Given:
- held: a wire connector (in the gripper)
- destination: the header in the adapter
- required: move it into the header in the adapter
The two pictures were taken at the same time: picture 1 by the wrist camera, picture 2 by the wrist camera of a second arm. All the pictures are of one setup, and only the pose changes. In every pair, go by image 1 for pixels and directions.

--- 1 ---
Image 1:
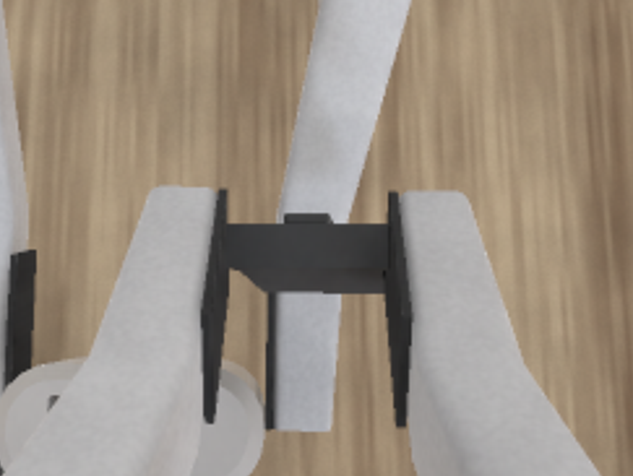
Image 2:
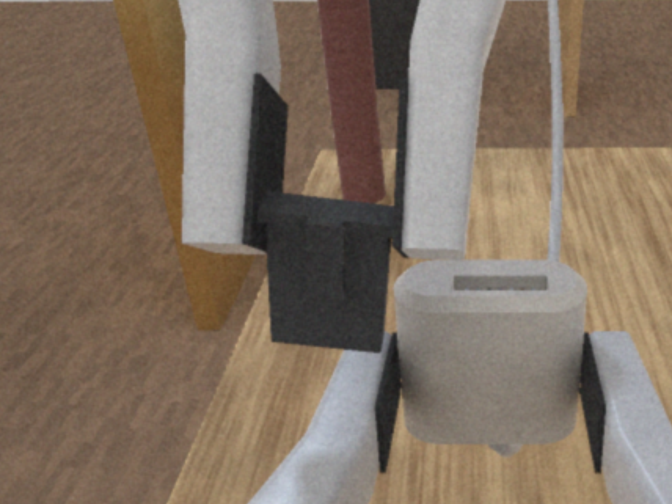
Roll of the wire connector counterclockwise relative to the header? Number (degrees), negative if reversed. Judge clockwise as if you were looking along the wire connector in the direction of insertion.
0
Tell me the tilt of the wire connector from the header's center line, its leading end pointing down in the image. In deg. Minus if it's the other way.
6
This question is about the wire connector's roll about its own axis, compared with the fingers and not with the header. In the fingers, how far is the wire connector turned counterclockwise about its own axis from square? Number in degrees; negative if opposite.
0
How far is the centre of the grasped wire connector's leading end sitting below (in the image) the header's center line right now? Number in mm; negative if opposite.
-18
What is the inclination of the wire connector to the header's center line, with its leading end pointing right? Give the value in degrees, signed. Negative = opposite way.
8
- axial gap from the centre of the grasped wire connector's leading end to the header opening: 1 mm

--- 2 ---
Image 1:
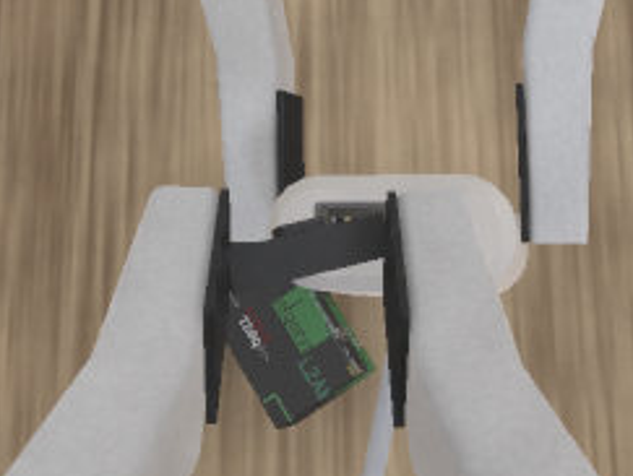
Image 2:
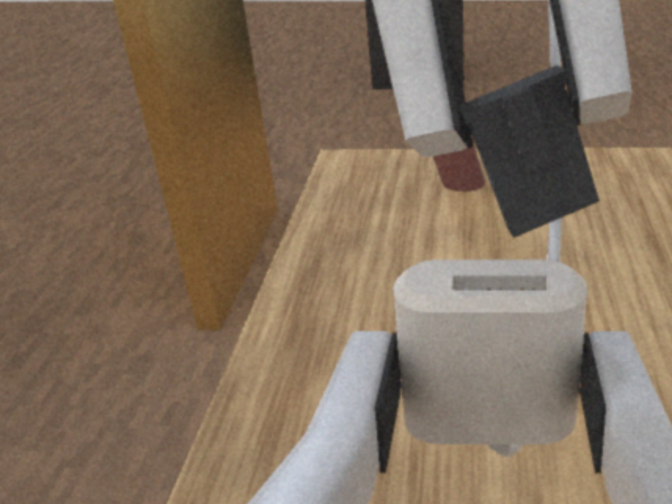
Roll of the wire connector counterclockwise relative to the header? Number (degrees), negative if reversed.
14
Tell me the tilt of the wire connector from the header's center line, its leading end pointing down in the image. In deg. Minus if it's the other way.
-2
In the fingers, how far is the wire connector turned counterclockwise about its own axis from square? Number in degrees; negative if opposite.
14
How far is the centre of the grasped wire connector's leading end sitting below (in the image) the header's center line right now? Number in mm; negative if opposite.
6
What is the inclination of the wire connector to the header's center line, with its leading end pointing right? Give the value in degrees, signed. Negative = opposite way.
-19
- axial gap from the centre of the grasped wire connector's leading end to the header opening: 10 mm

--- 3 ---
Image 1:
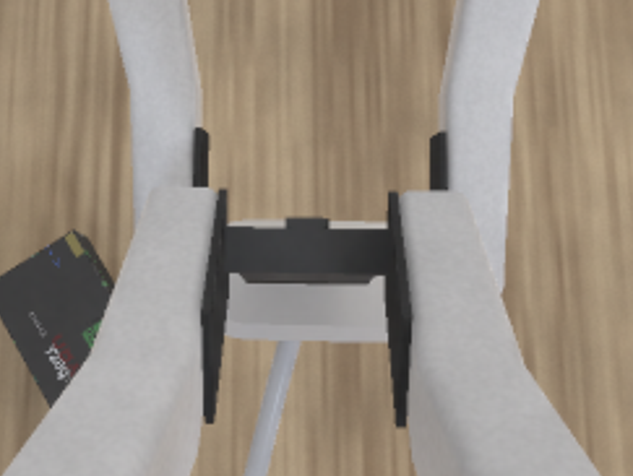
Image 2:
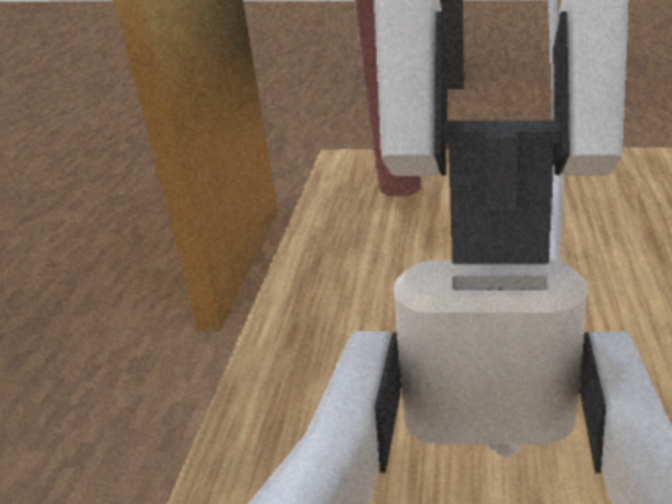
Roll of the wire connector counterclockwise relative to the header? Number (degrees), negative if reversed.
0
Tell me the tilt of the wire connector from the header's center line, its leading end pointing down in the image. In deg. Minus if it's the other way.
0
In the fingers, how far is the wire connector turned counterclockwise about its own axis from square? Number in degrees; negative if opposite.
0
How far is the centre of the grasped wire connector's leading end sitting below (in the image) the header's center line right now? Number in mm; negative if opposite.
0
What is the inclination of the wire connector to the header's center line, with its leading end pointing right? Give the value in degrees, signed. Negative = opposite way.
0
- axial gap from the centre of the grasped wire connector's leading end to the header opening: 5 mm

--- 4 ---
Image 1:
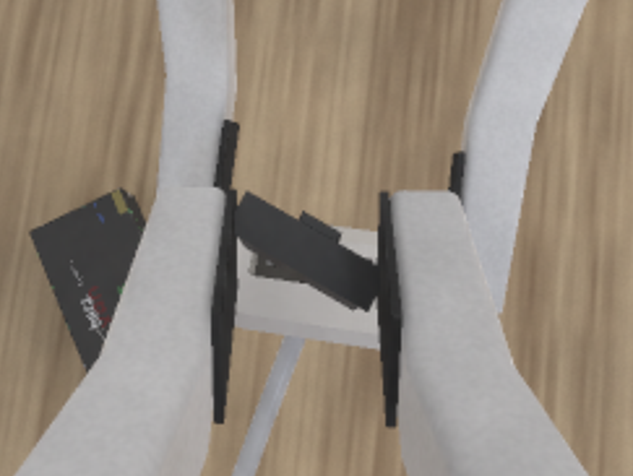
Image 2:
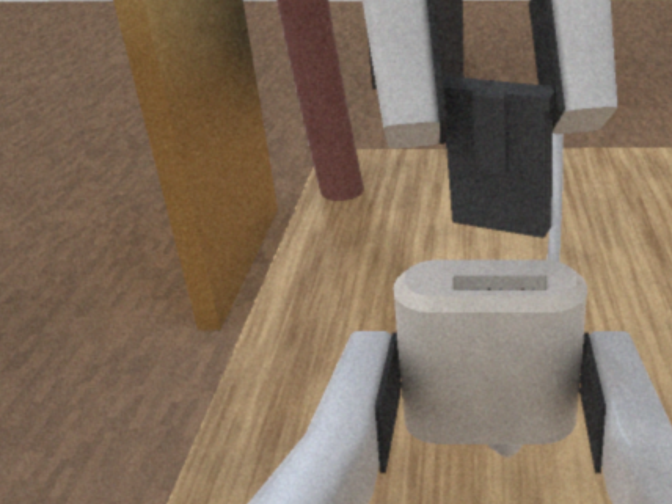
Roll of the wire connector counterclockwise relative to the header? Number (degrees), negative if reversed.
-21
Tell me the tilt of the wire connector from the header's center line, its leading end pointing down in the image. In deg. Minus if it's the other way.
1
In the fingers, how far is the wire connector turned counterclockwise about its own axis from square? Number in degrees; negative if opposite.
-29
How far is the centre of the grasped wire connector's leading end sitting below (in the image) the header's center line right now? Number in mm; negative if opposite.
0
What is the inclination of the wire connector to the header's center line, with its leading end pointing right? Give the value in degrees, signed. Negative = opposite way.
-2
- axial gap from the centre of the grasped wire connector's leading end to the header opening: 12 mm

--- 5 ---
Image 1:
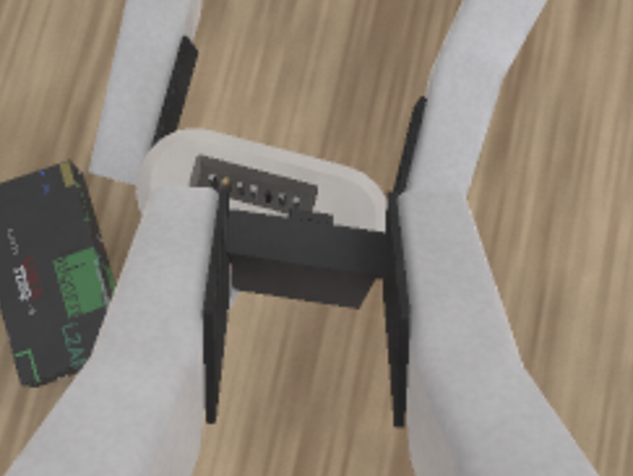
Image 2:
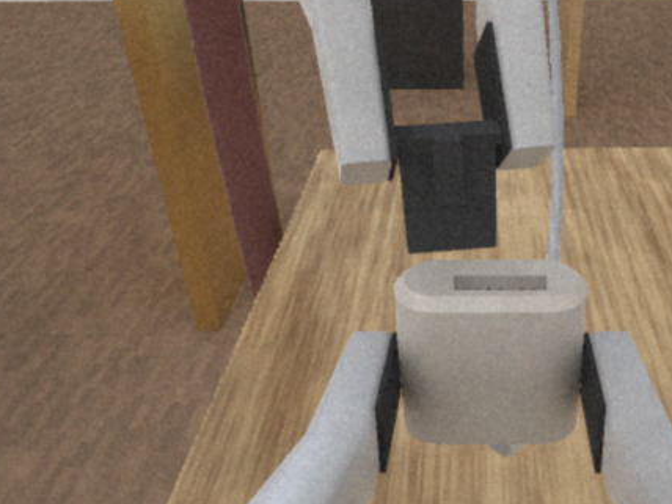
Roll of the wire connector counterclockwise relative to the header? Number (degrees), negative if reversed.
7
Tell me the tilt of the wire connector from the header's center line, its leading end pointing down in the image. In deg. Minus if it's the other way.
6
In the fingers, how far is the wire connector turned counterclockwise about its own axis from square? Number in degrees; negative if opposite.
-7
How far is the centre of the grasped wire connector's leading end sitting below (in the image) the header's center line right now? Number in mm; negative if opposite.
13
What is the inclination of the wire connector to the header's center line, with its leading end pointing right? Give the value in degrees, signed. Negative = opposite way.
-2
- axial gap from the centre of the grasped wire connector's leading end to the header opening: 1 mm

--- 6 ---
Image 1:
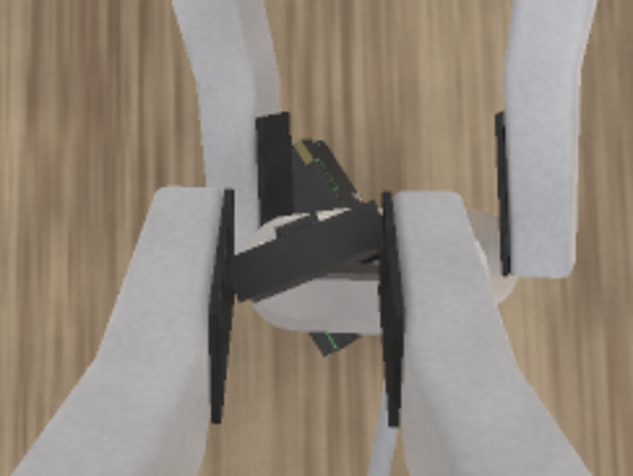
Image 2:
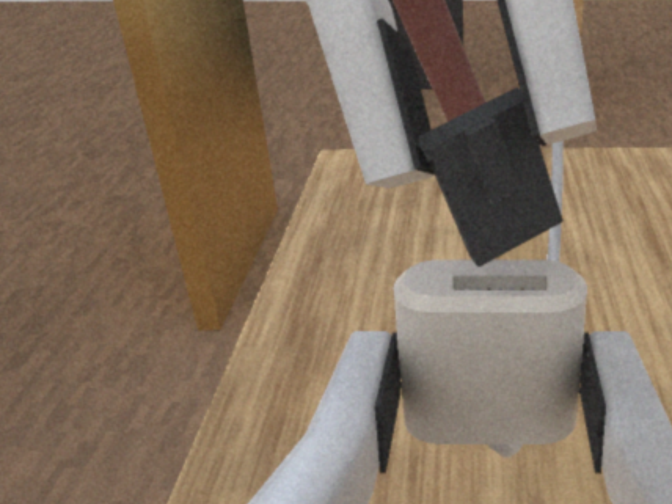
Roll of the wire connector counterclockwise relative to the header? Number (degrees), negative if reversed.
23
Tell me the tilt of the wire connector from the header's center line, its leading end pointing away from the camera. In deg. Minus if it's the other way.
19
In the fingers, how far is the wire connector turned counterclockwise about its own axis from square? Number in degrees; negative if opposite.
23
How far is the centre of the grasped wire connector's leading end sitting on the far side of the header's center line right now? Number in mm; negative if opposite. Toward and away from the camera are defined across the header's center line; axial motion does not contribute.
3
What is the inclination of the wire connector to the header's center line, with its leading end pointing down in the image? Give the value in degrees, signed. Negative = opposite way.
3
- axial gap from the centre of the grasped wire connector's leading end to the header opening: 9 mm
